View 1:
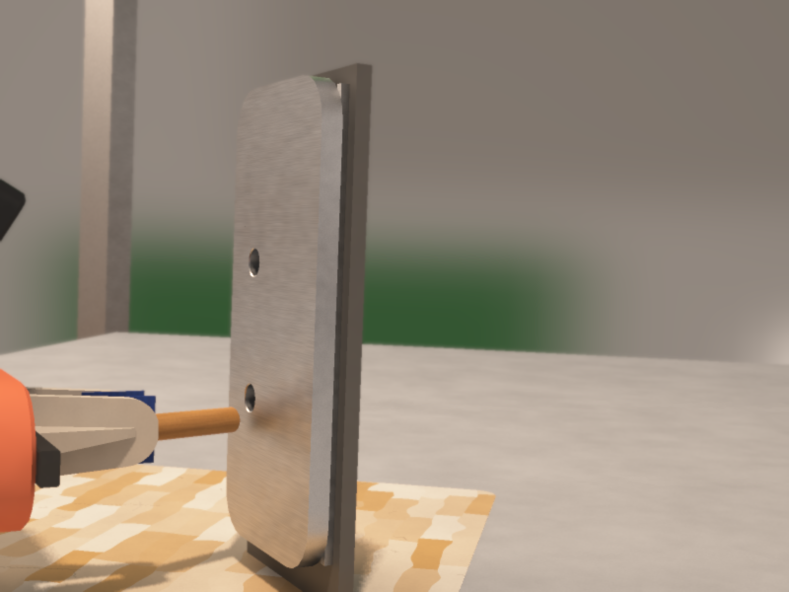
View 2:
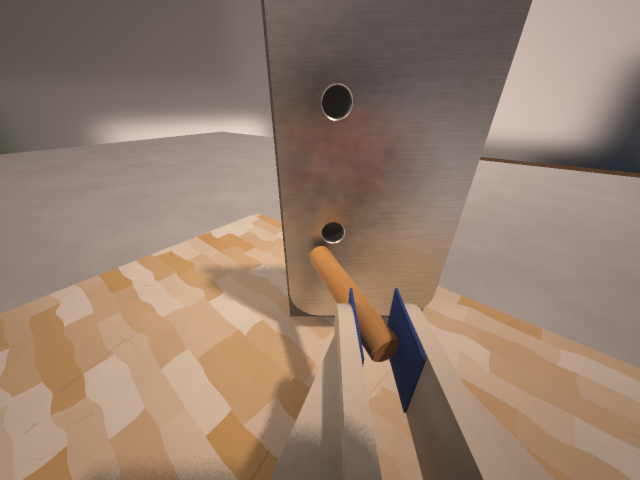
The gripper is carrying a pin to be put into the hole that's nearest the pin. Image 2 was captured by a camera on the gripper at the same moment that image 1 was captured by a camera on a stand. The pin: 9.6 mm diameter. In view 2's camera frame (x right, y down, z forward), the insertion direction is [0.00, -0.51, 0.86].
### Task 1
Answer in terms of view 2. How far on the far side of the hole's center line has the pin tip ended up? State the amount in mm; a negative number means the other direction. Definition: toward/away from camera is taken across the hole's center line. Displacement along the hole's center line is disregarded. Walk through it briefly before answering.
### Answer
View 2: leading end at (318, 254), hole at (332, 232)
View 1: leading end at (232, 419), hole at (249, 397)
Let g be the gap along the axis, d the offset away from view 2's camera, and s the offset to the right in view 2
s ≈ -6.8 mm
In view 2 it looks 9.2 mm out along the axis: 0.49 g + 0.87 d + 0.06 s = 9.2
In view 1 it looks 6.7 mm out along the axis: 0.93 g + 0.04 d - 0.37 s = 6.7
Solving: g = 4.1 mm, d = 8.7 mm
Final answer: 8.7
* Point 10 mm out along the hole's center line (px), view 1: (224, 398)
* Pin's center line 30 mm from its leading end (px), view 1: (169, 425)
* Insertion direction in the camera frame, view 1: [0.87, 0.01, 0.49]
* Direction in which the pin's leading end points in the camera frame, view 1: [0.64, 0.01, 0.77]
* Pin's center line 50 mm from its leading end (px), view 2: (381, 343)
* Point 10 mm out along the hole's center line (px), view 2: (334, 244)
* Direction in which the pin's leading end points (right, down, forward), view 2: [-0.36, -0.46, 0.81]
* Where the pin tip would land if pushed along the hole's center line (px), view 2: (318, 249)
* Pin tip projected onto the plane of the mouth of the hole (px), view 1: (242, 419)
